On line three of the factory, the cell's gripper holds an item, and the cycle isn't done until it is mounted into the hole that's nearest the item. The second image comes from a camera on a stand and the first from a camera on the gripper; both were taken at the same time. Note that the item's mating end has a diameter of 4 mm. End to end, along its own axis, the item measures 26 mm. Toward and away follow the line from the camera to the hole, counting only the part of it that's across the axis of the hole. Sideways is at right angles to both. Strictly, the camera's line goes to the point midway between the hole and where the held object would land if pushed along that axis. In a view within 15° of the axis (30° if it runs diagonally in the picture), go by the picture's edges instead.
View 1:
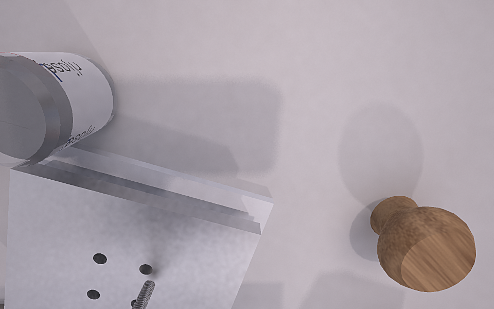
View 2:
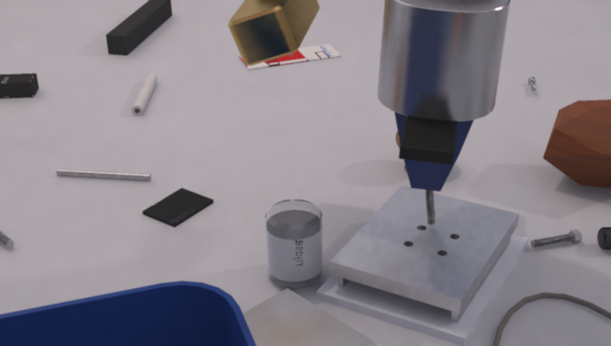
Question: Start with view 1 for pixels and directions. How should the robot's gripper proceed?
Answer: Tilt the item's tail end 2.8° right and 5.7° farther from the camera, pivoting on its leading end. Move the item 3 mm left and 4 mm closer to the camera. Then push it straight in.
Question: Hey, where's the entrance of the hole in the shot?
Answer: x=145, y=269
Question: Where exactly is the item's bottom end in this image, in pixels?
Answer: x=150, y=284
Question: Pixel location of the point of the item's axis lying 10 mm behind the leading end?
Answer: x=139, y=305
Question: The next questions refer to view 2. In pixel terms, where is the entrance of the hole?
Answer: x=421, y=227
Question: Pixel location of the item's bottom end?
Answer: x=431, y=223
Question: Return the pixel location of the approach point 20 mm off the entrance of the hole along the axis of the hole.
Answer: x=423, y=192
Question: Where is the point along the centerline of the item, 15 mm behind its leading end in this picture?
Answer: x=429, y=196
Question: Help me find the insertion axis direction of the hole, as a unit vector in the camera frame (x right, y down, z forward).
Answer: [0.02, 0.88, 0.48]
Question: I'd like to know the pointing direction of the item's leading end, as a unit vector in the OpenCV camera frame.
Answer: [0.13, 0.88, 0.46]
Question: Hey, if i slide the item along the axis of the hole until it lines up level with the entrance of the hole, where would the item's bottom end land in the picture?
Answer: x=431, y=227
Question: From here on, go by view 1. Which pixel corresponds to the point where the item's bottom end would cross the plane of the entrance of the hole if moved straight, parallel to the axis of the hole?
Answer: x=151, y=279
